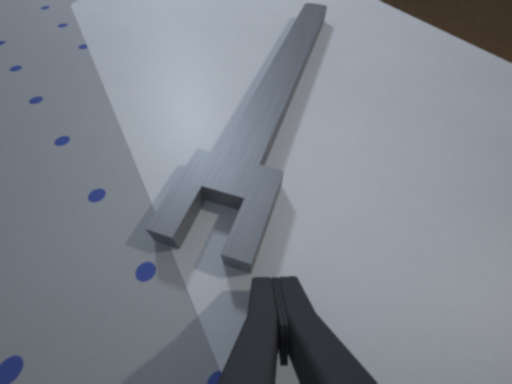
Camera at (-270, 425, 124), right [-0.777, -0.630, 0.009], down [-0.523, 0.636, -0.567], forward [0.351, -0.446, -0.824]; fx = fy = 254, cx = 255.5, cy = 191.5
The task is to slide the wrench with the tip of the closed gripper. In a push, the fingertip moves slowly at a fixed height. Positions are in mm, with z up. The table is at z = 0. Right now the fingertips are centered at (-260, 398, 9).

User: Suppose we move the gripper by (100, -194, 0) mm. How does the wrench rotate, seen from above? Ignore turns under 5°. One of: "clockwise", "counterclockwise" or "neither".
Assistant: neither
